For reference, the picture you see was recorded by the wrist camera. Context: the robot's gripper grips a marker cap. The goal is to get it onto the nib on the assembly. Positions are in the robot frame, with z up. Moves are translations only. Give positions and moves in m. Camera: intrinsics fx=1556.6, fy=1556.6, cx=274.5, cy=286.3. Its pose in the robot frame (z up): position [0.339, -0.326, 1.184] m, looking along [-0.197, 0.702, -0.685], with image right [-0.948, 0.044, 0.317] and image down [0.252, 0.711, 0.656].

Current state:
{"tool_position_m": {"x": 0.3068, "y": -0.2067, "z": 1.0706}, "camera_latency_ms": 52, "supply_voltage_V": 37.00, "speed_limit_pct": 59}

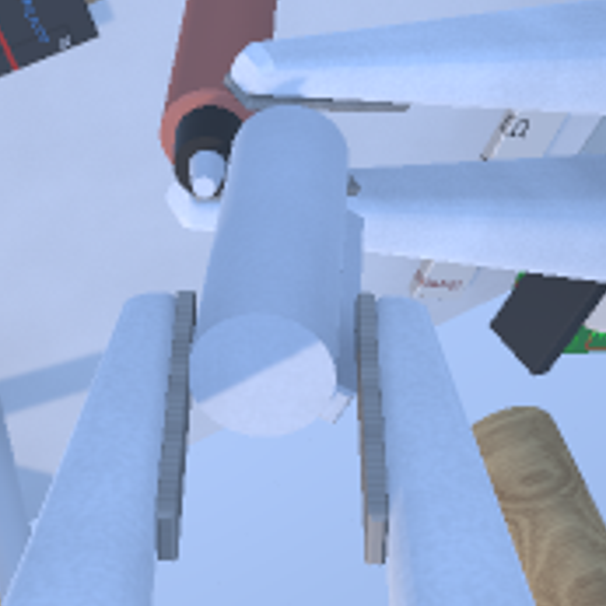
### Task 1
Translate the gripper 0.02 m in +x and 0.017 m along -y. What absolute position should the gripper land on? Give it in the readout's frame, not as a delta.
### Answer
{"x": 0.3268, "y": -0.2237, "z": 1.0706}
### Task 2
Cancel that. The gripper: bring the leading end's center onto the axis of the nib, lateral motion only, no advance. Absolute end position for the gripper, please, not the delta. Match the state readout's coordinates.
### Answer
{"x": 0.3184, "y": -0.1994, "z": 1.0678}
